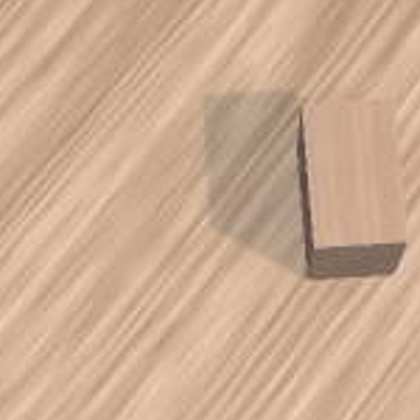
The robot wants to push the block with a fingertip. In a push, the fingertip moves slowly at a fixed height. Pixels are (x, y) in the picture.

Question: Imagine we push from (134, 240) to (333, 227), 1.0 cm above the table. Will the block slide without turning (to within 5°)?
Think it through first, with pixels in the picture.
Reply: In the picture, it goes mostly right.
The center of mass is at (349, 192). Projected to the push's height, it's at (347, 200).
The push's line passes below the center of mass.
Pushing right, below the center of mass, turns it counterclockwise.
Answer: No.
